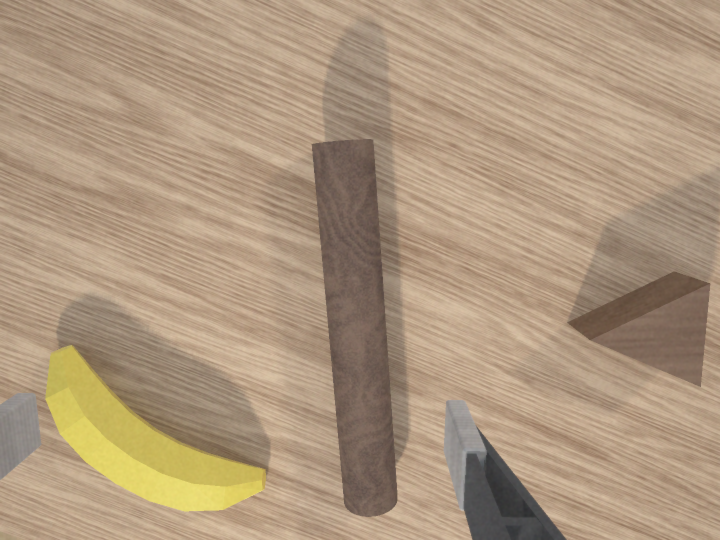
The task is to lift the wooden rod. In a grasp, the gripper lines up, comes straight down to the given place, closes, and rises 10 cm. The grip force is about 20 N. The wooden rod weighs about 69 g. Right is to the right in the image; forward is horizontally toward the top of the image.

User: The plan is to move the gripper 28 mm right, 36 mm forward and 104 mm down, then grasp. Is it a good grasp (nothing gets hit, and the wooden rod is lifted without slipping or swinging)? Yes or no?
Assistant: No
